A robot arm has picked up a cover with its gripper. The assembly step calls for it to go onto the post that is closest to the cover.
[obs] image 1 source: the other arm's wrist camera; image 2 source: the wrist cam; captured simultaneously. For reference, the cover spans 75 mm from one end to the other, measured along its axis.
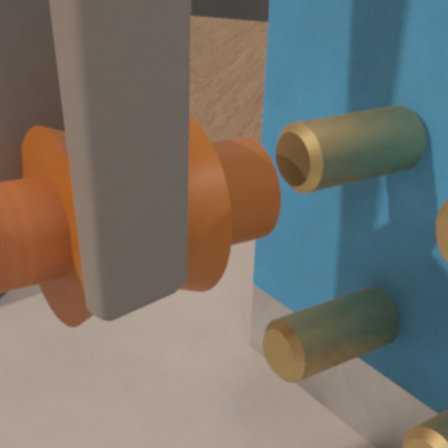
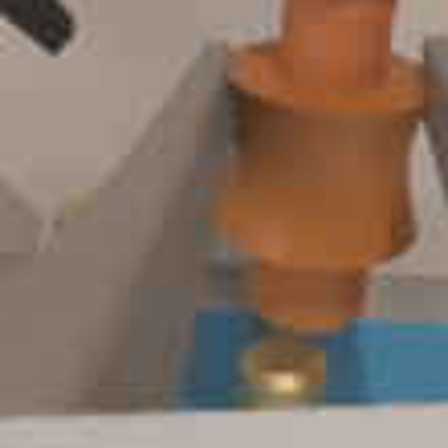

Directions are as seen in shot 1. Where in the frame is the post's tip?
(292, 159)
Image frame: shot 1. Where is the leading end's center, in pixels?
(251, 187)
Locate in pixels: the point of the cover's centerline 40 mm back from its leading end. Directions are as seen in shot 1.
(63, 224)
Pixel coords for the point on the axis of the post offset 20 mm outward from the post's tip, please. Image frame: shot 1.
(210, 175)
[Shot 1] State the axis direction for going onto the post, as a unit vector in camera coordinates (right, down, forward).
[0.81, -0.17, 0.56]
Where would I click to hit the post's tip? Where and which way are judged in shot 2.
(284, 354)
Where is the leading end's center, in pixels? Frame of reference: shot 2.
(306, 297)
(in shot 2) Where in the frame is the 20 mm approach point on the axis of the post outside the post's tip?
(290, 249)
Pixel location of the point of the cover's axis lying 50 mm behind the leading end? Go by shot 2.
(336, 27)
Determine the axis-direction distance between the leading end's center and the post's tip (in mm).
7.4 mm
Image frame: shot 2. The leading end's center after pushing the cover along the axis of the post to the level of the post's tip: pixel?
(303, 334)
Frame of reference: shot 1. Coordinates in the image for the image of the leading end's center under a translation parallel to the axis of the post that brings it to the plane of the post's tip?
(280, 181)
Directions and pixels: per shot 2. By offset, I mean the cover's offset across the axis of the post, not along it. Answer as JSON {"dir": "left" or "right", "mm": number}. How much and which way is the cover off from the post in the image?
{"dir": "right", "mm": 3.2}
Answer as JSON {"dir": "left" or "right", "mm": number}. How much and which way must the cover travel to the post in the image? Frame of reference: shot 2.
{"dir": "left", "mm": 3.2}
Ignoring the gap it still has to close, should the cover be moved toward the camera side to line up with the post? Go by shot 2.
Yes
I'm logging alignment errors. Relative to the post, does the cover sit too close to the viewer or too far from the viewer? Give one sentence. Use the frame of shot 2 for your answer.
It sits too far from the viewer.
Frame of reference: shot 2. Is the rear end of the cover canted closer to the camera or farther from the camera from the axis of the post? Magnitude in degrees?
0°
